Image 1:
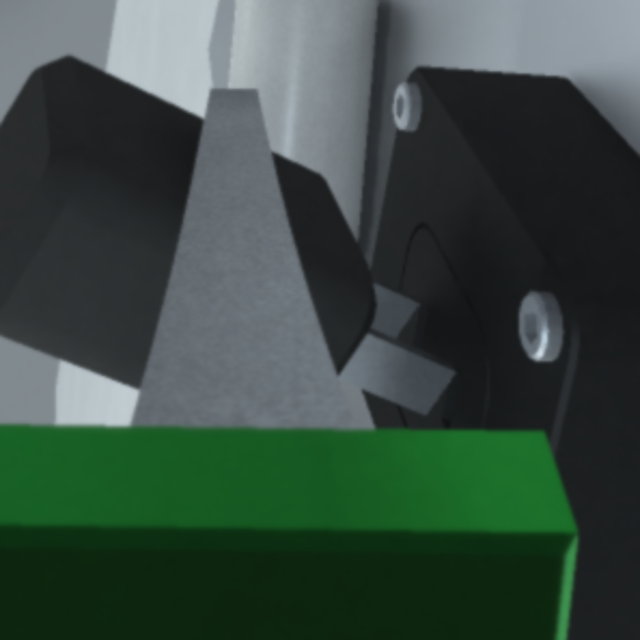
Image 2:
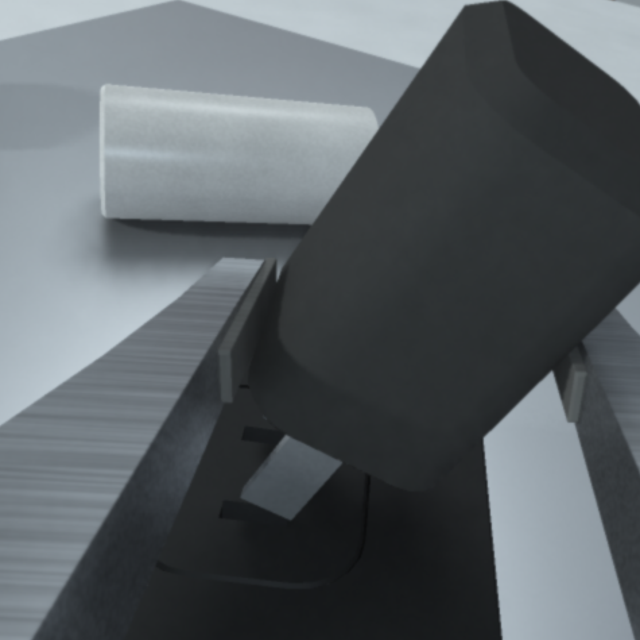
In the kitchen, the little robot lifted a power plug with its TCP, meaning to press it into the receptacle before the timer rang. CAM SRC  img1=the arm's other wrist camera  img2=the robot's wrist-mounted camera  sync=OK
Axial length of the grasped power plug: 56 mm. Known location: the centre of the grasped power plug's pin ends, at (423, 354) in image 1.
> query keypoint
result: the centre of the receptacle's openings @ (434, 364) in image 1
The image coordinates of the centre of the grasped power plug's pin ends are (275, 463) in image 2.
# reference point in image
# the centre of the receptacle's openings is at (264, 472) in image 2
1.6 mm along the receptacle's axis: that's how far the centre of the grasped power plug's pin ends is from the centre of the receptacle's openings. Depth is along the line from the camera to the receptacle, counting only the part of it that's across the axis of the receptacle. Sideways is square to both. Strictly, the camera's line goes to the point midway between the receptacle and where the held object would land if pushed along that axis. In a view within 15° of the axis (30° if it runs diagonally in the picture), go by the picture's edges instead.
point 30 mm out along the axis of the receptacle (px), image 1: (185, 355)
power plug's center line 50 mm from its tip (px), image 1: (52, 193)
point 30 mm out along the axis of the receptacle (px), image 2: (290, 253)
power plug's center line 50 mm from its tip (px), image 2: (544, 138)
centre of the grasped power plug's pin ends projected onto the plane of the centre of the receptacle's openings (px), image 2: (274, 473)
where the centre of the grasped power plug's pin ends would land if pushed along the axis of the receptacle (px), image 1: (436, 355)
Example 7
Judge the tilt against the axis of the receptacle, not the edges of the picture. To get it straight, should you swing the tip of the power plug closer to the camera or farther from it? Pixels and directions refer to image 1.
closer
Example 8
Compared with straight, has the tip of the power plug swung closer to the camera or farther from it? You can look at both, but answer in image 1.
farther
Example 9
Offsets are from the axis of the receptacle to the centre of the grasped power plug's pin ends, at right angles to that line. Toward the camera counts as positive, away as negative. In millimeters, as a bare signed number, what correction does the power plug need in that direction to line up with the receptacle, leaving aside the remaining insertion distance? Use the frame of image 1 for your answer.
-0.7
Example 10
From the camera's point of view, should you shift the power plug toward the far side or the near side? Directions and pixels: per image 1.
The far side
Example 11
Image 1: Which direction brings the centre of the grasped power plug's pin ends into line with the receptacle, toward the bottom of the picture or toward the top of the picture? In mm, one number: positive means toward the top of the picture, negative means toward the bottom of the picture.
-1.0
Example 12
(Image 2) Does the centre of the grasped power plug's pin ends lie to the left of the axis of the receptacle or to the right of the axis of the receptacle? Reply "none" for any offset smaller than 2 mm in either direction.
none
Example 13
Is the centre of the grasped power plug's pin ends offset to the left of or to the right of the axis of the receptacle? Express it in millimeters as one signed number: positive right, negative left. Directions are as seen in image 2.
1.2
